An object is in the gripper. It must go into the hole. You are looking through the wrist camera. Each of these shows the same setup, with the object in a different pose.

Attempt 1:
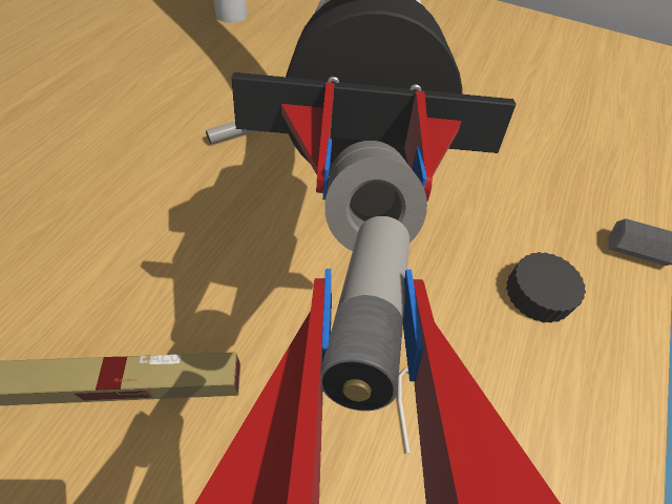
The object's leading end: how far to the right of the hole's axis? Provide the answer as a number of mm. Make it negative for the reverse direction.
0.0
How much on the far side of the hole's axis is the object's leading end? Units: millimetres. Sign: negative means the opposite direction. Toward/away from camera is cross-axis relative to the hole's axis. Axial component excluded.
+4.5
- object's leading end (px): (383, 238)

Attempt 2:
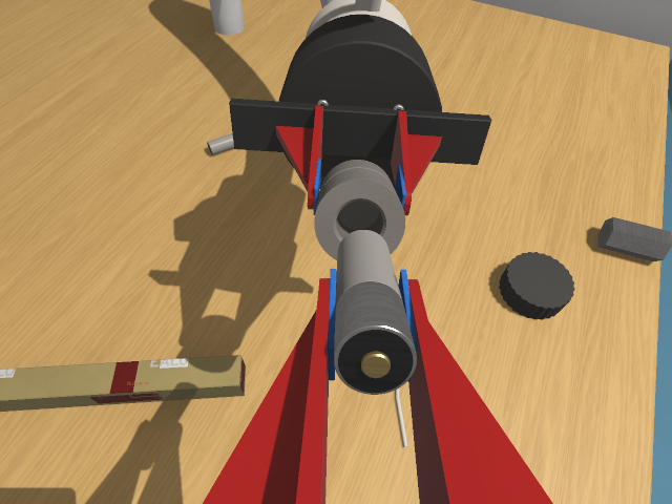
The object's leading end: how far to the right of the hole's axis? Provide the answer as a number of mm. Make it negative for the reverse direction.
0.0
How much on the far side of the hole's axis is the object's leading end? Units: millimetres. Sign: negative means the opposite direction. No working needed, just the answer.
0.0
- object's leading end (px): (363, 253)
